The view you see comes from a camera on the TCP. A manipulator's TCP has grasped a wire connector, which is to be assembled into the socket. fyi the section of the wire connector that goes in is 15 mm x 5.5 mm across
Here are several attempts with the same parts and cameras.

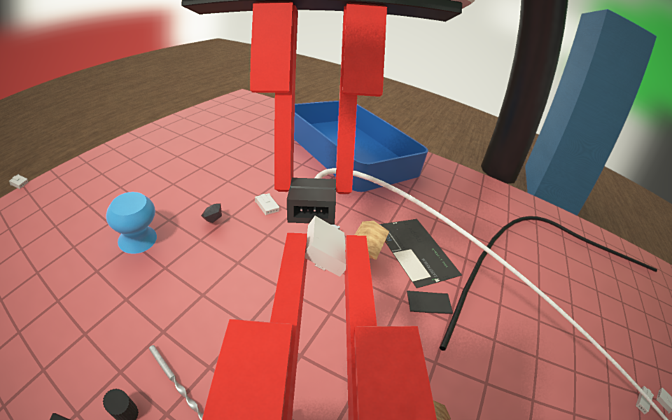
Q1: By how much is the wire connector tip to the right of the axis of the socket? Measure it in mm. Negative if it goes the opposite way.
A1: 7.2
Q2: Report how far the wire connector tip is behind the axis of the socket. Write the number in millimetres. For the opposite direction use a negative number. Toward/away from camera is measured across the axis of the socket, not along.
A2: 2.9
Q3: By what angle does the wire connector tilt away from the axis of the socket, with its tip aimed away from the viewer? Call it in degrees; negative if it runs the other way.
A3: 5

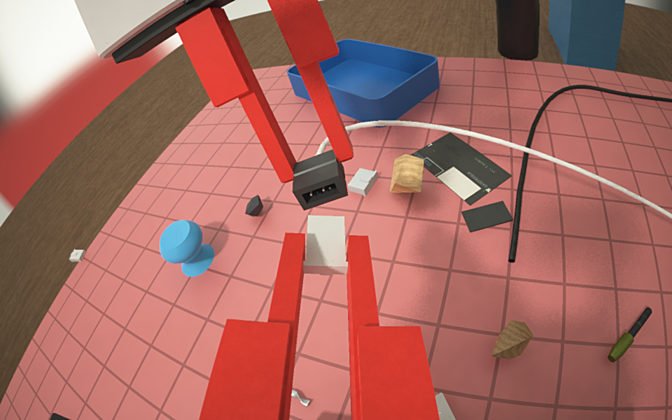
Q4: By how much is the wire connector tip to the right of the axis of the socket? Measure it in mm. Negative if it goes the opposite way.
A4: 1.6
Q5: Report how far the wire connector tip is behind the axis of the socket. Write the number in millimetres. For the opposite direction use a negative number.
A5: 4.2
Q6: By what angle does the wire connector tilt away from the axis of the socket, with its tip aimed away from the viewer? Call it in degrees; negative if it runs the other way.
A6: -7

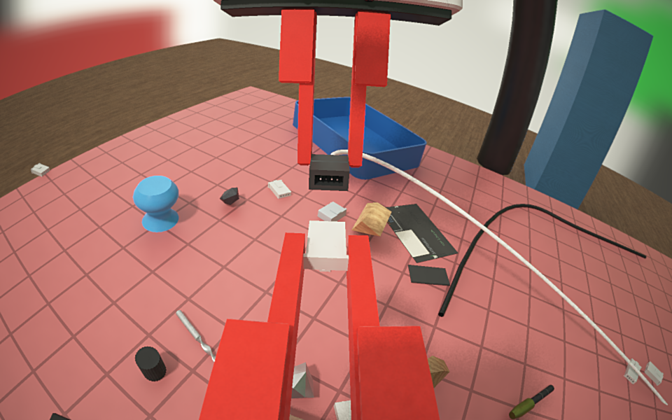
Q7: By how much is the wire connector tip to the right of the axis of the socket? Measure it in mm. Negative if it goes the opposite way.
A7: 0.0
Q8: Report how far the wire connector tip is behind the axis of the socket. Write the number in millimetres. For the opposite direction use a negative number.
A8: 0.0
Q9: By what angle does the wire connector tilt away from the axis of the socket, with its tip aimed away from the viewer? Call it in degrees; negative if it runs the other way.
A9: 0

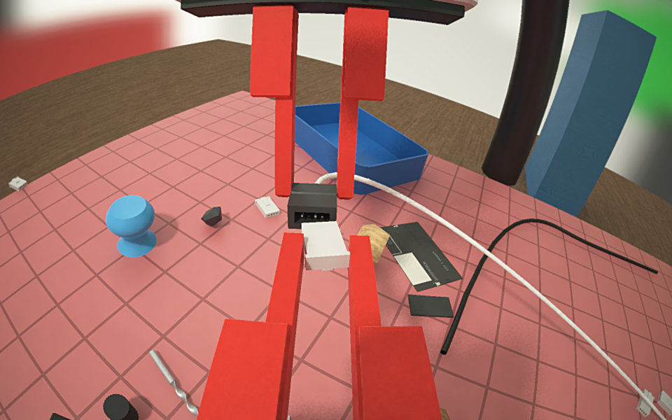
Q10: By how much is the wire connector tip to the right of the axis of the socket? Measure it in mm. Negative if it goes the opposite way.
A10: 3.4
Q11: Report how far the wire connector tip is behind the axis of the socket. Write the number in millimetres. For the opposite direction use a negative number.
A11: 0.8
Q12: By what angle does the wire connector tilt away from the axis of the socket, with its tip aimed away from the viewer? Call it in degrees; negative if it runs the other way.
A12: 3

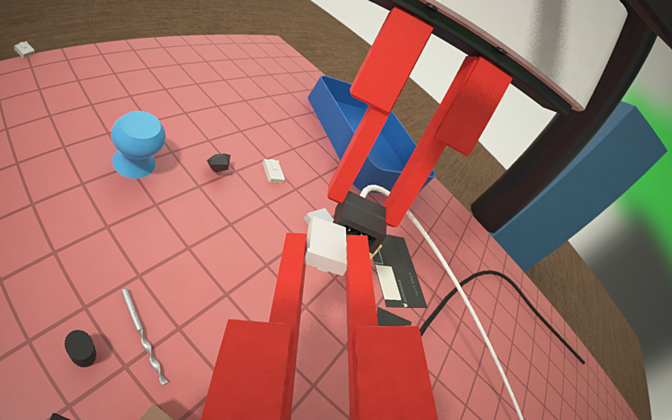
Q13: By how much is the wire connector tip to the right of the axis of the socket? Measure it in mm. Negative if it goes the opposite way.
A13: -14.0
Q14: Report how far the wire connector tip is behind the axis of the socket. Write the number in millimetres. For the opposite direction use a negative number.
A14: -4.3
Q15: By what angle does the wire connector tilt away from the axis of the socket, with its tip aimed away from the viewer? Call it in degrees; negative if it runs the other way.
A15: 5

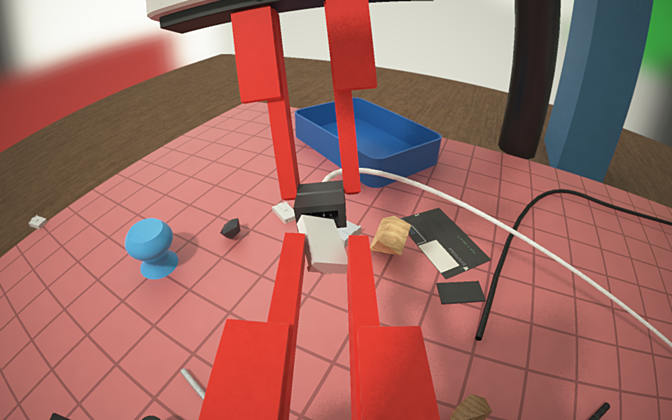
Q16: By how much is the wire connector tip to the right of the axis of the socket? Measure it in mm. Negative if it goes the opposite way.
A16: -2.1
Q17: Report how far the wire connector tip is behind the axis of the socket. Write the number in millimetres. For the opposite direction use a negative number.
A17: 0.0
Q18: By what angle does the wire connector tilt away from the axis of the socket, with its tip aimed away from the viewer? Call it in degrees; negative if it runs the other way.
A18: -13

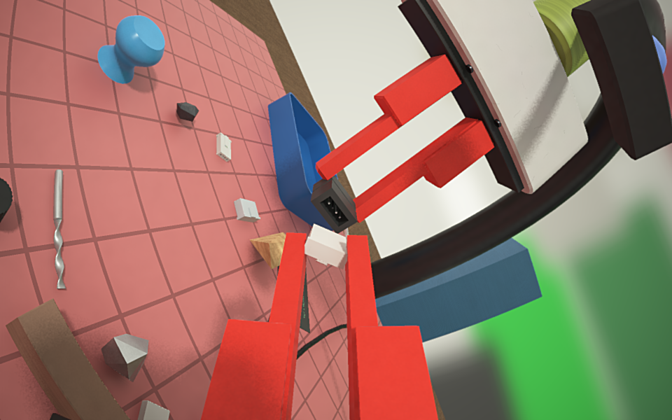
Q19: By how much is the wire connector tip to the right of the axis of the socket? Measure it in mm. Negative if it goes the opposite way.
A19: -2.8
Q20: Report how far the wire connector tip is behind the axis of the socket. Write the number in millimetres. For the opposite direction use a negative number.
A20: 3.4
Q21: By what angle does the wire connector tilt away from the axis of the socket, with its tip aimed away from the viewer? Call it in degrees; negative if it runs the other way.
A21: 14
